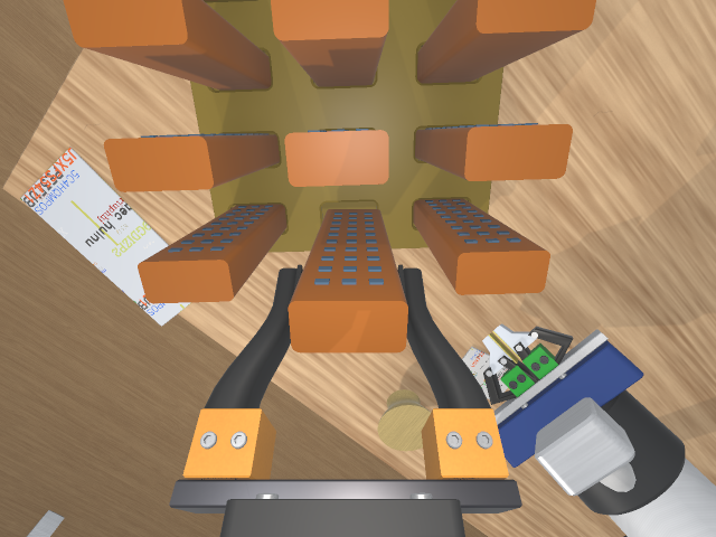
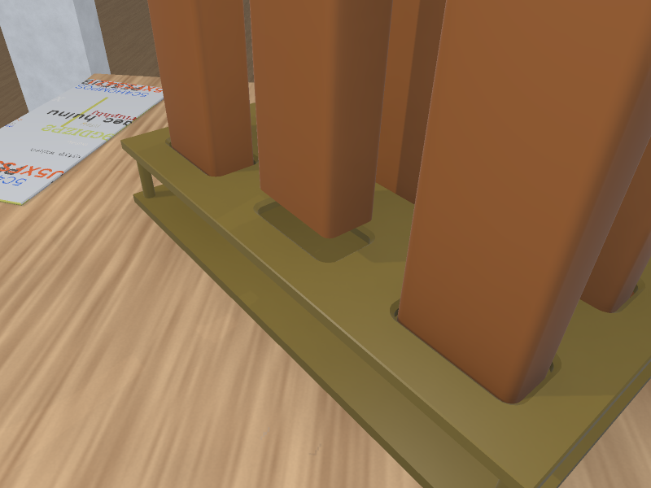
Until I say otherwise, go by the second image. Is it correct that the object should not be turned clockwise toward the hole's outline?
Yes
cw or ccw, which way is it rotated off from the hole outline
cw
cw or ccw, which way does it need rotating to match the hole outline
ccw
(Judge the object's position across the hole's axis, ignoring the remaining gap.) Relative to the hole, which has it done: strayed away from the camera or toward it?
toward
